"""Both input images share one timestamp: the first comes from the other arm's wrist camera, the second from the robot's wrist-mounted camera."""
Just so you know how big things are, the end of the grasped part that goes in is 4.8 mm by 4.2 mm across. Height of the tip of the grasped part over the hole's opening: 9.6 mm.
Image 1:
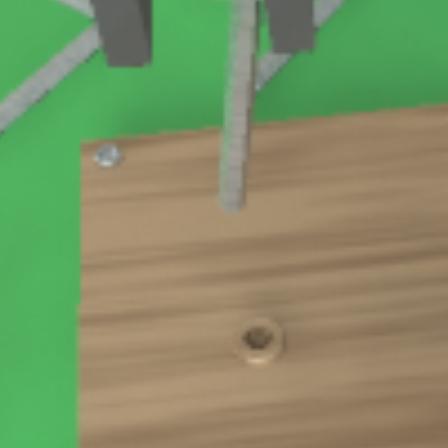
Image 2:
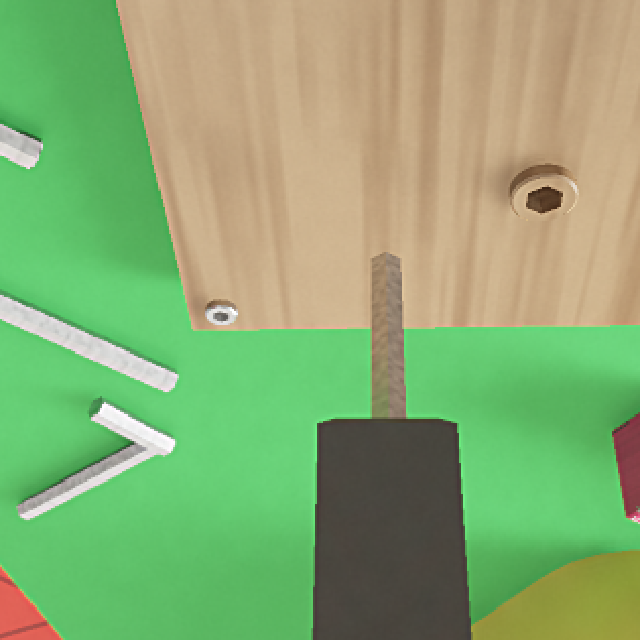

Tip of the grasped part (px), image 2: (385, 264)
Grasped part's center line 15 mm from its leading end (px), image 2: (387, 335)
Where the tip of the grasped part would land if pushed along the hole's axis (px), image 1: (239, 242)
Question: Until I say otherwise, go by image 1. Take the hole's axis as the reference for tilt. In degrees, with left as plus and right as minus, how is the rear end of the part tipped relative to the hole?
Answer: -11°
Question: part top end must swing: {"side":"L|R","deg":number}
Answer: {"side":"L","deg":11}
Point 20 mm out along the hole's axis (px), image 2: (560, 310)
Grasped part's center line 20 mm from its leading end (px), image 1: (238, 117)
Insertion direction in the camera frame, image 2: [0.00, -0.82, 0.58]
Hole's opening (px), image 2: (544, 200)
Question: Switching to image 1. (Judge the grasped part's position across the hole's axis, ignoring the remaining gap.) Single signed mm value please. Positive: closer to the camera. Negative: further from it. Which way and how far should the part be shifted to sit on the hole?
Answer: 22.6
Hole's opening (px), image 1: (258, 337)
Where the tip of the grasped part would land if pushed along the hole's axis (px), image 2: (384, 213)
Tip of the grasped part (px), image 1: (231, 204)
